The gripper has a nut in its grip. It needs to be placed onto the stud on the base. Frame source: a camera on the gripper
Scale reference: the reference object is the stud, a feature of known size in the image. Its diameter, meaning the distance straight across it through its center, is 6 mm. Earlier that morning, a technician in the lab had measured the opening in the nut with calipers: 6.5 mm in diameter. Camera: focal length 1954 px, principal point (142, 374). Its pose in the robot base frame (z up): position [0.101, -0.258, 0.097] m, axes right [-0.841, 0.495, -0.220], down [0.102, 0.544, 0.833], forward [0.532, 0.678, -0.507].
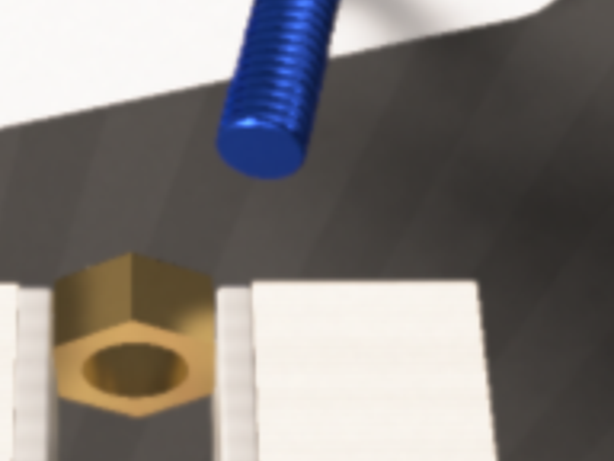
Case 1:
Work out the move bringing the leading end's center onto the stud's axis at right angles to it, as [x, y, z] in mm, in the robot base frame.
[-5.7, 1.2, 0.0]
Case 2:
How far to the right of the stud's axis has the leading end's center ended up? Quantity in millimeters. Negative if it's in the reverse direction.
-5.2
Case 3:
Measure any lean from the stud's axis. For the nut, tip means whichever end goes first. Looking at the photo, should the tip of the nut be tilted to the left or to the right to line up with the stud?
To the right.
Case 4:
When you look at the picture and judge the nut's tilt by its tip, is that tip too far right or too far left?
The tip is too far left.
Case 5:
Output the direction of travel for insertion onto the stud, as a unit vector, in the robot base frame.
[0.00, 0.00, -1.00]
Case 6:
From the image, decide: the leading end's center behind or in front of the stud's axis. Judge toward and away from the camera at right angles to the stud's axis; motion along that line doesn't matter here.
behind
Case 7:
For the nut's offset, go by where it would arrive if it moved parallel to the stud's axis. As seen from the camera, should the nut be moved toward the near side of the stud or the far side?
near
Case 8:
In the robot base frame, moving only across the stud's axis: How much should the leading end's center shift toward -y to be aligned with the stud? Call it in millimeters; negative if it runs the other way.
-1.2
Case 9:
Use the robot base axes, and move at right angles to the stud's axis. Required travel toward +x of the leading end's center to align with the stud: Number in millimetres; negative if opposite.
-5.7
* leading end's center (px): (135, 299)
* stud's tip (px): (259, 152)
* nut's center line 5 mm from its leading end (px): (135, 369)
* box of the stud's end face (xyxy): [215, 122, 304, 180]
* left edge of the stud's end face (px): (215, 140)
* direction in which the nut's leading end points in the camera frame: [-0.01, -0.86, 0.52]
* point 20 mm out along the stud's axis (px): (194, 418)
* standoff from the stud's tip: 11.5 mm
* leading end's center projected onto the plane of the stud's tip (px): (174, 154)
